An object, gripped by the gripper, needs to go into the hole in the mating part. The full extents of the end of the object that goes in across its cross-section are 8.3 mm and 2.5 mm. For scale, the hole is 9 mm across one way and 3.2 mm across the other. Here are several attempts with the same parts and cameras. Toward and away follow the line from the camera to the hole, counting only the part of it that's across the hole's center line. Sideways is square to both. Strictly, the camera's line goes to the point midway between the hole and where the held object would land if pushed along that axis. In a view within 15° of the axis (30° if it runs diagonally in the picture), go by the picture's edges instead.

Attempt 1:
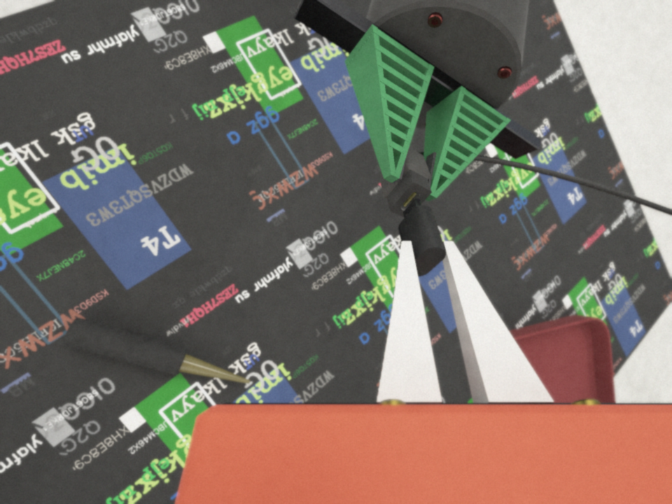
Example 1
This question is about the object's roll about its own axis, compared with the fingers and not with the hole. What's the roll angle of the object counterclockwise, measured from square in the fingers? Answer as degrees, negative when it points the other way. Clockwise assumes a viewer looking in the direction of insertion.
-31
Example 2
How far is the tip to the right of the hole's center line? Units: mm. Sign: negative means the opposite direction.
-0.1
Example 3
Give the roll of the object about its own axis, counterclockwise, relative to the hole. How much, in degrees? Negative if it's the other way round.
0
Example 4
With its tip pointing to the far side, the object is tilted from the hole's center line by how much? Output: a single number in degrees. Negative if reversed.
0
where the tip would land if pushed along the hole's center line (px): (410, 201)

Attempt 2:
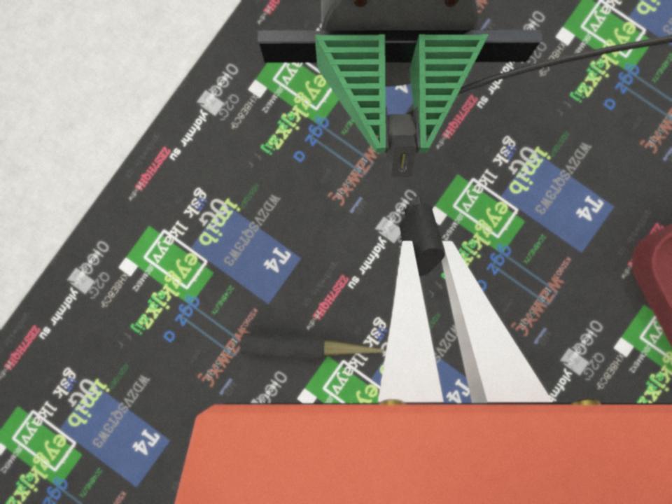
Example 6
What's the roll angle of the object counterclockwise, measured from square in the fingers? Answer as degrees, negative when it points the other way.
-25
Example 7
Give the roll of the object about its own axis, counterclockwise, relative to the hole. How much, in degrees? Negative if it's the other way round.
-25
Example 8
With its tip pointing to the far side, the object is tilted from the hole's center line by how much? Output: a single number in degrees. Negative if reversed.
0
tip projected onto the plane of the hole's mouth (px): (403, 162)

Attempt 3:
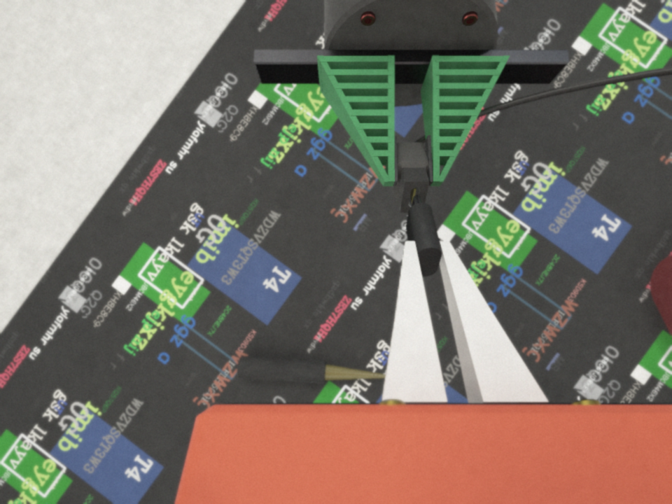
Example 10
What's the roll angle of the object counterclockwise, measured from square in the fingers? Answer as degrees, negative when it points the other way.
0
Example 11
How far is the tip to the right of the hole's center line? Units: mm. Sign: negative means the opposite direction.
0.0
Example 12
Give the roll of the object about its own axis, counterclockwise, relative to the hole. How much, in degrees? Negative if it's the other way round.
0
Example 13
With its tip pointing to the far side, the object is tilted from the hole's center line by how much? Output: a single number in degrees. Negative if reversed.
0
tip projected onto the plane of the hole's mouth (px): (414, 197)

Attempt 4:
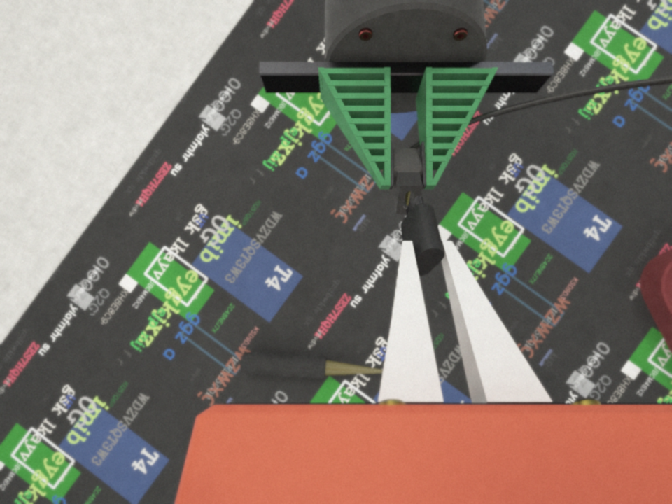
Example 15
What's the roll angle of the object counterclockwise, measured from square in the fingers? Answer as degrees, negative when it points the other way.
-24
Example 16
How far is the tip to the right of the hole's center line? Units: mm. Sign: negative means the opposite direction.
+1.6
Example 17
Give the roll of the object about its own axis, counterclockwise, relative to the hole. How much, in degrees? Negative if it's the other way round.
-24
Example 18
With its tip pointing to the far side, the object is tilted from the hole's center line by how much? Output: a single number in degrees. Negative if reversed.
0
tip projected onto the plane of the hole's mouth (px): (410, 185)

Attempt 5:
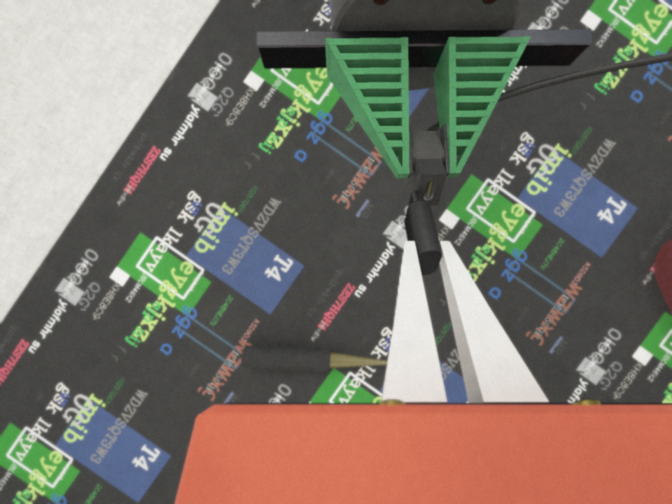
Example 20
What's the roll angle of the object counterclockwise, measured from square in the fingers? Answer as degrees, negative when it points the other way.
0
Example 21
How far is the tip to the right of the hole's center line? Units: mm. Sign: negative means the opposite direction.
-5.9
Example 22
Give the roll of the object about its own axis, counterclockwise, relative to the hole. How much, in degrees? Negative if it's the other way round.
0
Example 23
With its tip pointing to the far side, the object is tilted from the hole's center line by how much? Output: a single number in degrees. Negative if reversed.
-4
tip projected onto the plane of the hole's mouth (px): (413, 197)

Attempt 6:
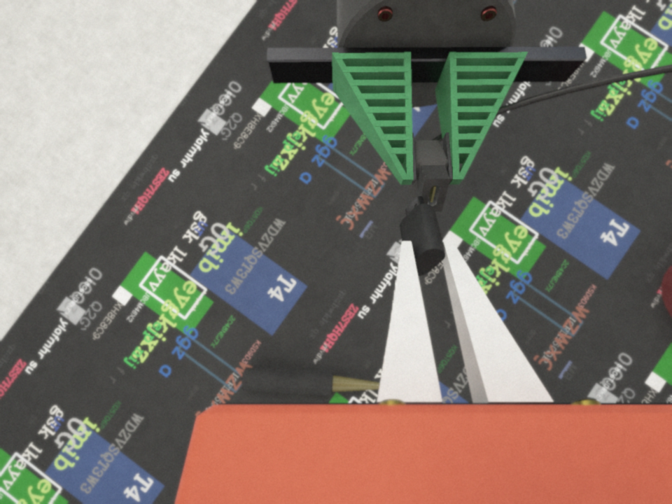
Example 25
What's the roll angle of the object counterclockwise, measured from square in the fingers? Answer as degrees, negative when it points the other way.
-30
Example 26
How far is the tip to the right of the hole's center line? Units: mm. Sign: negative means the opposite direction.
-7.1
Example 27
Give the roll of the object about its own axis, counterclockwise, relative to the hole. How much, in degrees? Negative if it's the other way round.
-30
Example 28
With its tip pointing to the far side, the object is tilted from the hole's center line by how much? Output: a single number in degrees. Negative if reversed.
-2
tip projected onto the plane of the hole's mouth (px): (413, 203)

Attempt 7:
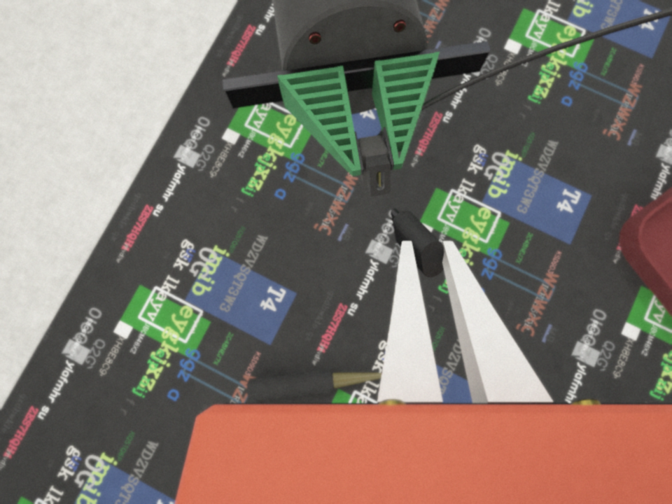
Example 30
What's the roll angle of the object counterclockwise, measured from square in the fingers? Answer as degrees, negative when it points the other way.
+14
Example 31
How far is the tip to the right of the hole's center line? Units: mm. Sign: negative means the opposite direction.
0.0
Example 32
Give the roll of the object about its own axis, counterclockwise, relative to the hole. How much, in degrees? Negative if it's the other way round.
+7
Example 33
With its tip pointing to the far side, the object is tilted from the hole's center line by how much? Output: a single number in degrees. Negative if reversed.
+3
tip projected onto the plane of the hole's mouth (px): (380, 180)

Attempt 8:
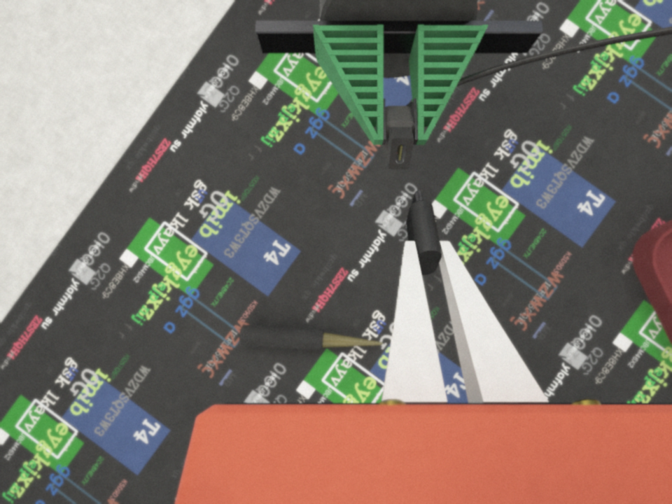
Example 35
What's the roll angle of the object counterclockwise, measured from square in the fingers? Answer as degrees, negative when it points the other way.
-1
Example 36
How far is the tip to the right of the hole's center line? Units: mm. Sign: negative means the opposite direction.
+2.5
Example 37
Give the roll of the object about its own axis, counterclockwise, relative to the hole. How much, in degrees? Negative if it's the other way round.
-1
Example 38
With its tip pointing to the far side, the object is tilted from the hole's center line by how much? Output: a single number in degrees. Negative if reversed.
-5
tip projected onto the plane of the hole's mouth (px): (407, 153)
